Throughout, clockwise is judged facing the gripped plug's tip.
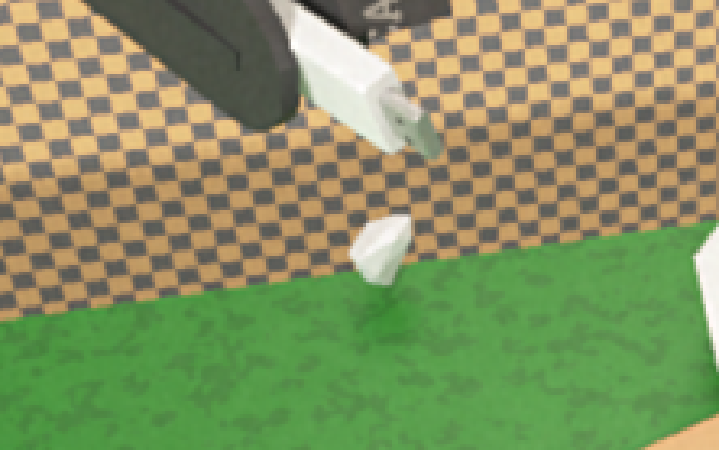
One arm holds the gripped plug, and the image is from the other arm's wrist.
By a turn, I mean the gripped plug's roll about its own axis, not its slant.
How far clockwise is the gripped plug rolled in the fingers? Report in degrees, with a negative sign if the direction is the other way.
-16

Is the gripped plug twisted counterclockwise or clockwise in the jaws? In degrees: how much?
16 degrees counterclockwise
